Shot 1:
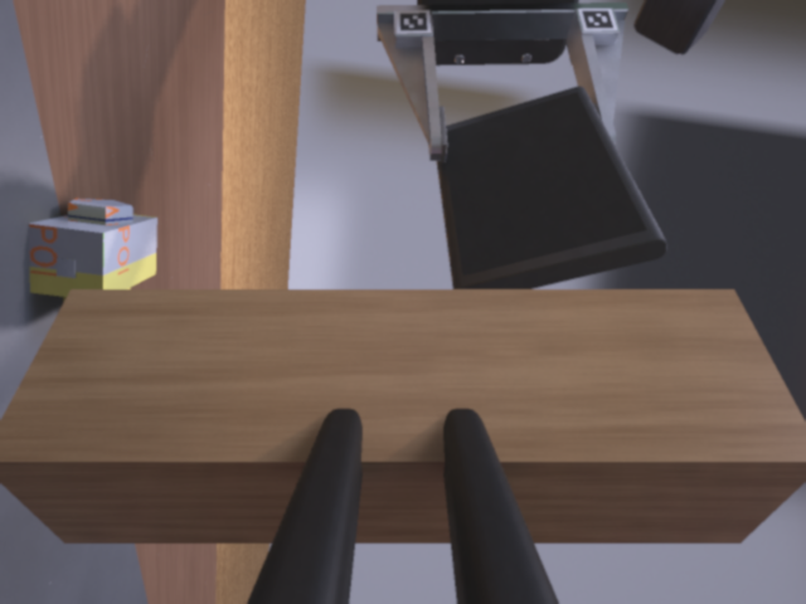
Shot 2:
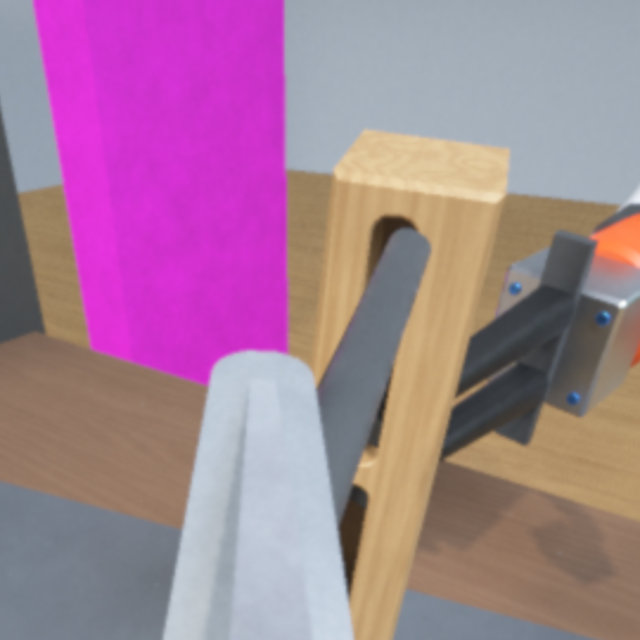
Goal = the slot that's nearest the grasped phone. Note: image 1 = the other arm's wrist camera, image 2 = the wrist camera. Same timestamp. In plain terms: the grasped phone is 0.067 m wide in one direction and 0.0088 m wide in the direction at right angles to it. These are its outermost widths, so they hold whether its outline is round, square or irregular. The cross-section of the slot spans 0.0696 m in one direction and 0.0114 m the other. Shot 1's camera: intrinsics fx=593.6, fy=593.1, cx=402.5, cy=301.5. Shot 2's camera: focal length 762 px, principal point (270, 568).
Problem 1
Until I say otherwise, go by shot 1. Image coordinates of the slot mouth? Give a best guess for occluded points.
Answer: (542, 344)

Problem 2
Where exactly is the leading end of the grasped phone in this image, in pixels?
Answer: (557, 274)

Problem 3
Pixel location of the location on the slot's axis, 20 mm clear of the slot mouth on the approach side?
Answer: (532, 292)

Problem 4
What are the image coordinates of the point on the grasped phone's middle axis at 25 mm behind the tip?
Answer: (541, 224)

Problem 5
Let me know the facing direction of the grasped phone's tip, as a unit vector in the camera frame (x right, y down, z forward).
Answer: [0.03, 0.71, -0.70]

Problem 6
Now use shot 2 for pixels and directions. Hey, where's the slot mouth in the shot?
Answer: (374, 354)

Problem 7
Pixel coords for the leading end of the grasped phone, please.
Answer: (347, 368)

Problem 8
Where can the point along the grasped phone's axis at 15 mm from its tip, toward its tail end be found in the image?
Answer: (333, 400)

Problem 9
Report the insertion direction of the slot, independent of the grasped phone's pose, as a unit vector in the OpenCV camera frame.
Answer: [0.25, -0.63, 0.74]

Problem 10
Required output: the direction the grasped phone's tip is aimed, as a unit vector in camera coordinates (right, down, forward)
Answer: [0.27, -0.65, 0.71]

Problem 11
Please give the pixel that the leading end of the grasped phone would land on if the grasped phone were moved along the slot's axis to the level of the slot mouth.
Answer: (368, 316)

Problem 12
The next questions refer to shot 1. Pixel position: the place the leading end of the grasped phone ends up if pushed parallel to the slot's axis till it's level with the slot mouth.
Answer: (577, 351)

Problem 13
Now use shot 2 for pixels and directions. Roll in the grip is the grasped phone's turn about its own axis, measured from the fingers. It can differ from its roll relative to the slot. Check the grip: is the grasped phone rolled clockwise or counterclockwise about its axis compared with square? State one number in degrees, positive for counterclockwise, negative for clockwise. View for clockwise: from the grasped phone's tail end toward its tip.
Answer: -18

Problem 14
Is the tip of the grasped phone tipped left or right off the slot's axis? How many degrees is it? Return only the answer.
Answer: 1° right

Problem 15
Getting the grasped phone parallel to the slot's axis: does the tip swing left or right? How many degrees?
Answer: 1° left

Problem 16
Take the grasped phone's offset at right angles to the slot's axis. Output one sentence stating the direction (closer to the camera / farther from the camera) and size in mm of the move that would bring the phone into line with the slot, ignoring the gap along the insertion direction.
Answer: Move it 9.4 mm farther from the camera.

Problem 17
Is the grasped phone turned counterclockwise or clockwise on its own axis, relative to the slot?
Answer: clockwise

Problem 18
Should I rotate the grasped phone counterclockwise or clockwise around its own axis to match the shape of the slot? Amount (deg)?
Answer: 18° counterclockwise

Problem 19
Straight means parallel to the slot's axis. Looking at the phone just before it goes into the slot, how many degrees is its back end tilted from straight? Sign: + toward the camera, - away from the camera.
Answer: -2°

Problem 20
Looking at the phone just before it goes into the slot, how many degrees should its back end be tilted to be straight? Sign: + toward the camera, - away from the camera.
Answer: +2°

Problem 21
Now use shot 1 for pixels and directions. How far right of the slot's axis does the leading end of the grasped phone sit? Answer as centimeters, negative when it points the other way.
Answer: 0.86

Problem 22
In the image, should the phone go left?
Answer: Yes
